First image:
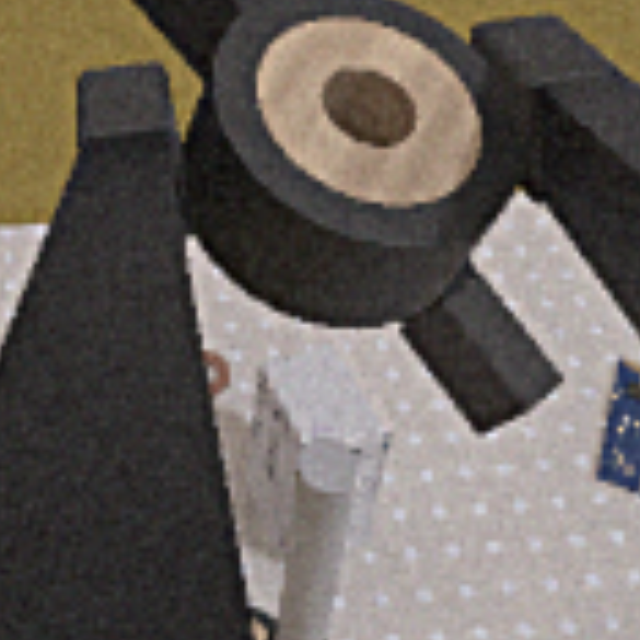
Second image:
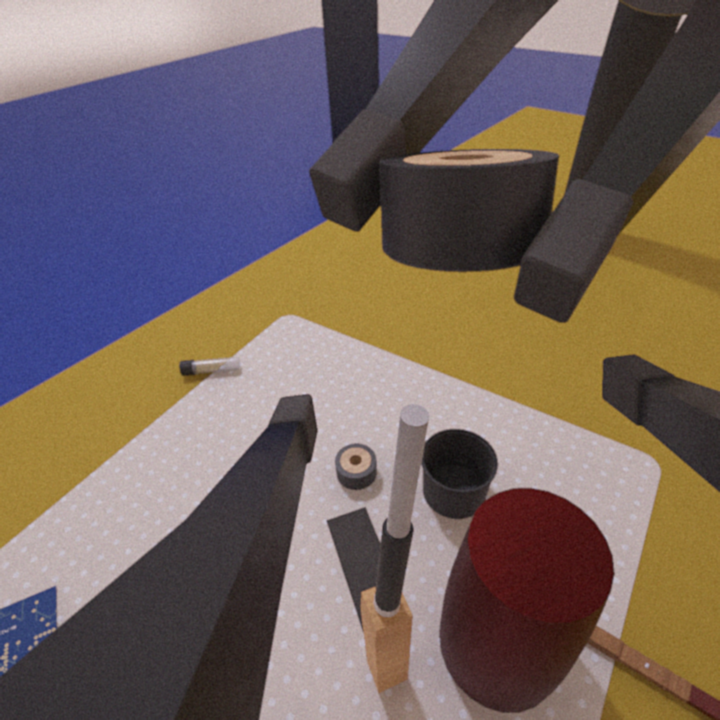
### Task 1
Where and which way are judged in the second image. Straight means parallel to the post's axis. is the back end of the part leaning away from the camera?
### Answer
yes
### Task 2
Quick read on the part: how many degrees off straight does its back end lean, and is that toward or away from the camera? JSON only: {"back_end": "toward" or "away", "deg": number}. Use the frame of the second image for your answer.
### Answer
{"back_end": "away", "deg": 12}
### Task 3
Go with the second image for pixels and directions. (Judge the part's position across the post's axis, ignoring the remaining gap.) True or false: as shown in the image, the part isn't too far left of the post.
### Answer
True
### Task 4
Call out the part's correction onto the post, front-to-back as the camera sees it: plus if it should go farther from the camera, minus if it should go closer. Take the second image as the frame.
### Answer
+3.3 mm
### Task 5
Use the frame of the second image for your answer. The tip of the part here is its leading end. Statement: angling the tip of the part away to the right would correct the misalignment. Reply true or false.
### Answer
false
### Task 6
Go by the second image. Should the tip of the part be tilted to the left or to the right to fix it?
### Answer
The tip should be tilted to the left.
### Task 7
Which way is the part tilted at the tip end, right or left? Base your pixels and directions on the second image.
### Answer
Right
